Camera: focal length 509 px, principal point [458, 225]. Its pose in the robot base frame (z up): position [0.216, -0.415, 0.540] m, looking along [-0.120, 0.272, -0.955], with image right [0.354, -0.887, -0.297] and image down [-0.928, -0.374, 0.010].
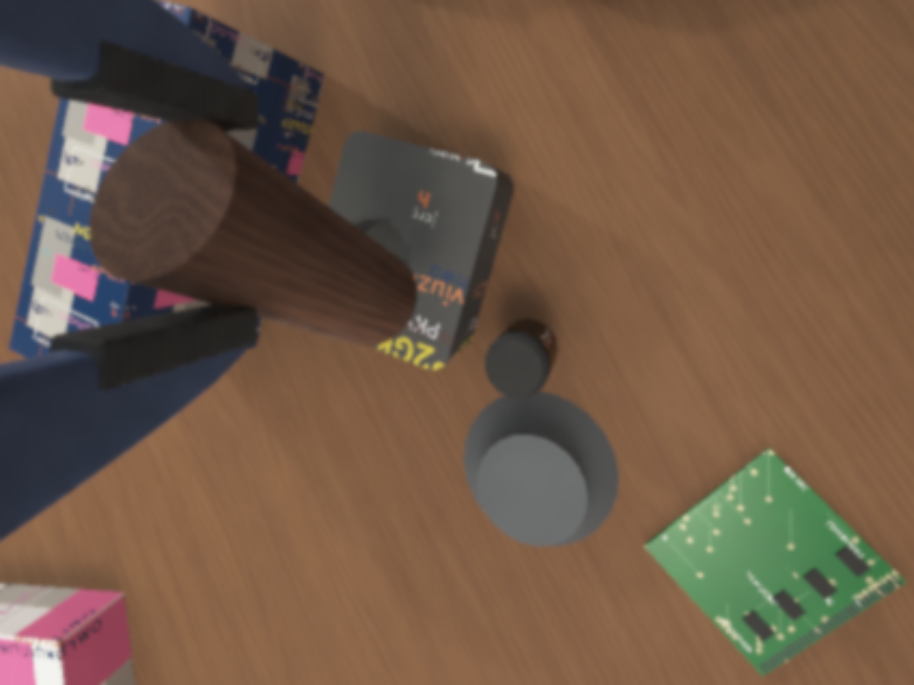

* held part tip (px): [372, 297]
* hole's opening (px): [370, 257]
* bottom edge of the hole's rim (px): [378, 295]
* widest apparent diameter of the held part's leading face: 97 px
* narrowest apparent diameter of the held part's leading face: 83 px
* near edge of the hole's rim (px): [405, 249]
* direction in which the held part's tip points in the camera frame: [0.29, 0.34, 0.90]
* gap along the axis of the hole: 34 mm
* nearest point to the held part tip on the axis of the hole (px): [321, 265]
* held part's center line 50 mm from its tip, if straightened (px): [271, 330]
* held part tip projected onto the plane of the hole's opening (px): [414, 284]
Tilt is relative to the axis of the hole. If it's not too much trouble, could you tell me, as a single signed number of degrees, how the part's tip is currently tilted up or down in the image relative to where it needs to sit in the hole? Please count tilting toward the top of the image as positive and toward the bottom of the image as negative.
-20°
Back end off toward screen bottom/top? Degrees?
Toward screen top, 20°
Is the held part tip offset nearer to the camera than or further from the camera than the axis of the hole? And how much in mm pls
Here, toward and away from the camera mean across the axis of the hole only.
nearer, 16 mm
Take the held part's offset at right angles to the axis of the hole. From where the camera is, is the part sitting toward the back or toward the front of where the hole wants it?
front
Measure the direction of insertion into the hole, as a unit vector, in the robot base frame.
[0.00, 0.00, -1.00]
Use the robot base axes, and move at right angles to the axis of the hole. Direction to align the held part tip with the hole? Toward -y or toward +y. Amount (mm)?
+y, 21 mm
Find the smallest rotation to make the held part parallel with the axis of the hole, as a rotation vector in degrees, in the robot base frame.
[8, -19, 0]
